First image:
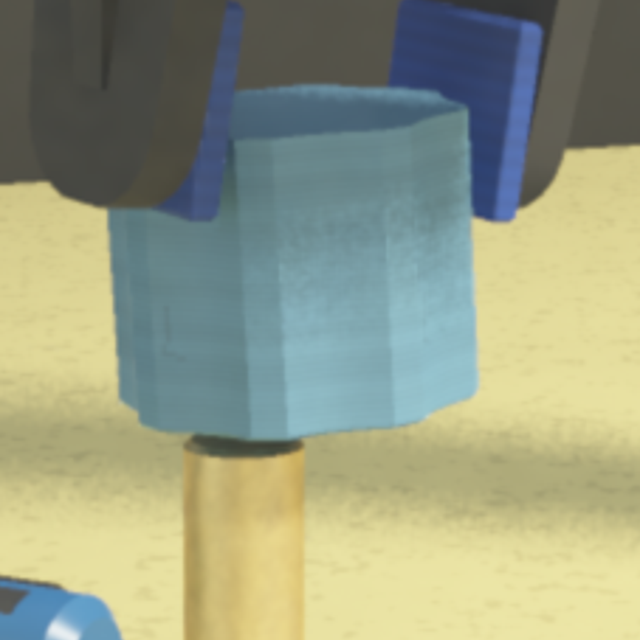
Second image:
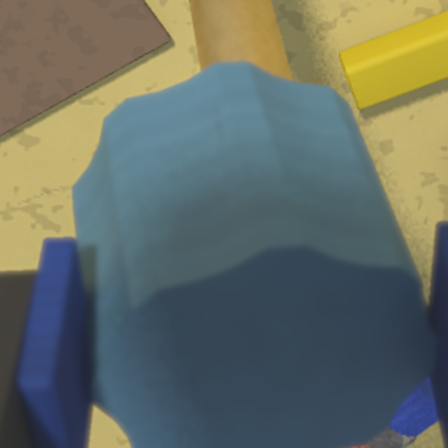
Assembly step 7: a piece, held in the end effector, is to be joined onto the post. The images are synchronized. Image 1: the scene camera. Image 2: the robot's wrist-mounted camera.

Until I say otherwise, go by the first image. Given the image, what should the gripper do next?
Tilt the piece's back end 3 degrees right, pivoting on its leading end. Shift the piece 4.1 mm left and 1.7 mm closer to the camera. Then guide it straight on.
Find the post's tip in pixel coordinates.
[244, 438]
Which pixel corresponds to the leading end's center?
[300, 398]
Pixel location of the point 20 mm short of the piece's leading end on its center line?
[285, 129]
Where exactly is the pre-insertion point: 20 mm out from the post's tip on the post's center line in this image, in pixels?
[243, 167]
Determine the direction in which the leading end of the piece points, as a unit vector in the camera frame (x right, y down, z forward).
[0.02, 0.98, 0.22]
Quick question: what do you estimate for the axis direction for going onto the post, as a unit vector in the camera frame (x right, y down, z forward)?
[-0.03, 0.98, 0.19]
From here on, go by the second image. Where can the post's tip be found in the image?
[267, 173]
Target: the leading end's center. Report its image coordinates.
[223, 185]
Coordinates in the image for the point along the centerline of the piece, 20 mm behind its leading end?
[268, 361]
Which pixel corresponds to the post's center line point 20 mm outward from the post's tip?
[304, 338]
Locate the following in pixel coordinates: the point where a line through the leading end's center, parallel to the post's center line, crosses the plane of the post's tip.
[220, 166]
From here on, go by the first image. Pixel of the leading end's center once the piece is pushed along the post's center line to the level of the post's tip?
[300, 432]
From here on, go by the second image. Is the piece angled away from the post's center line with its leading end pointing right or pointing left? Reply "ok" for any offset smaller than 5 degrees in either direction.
ok
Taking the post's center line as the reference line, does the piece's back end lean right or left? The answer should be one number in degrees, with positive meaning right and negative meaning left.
+3
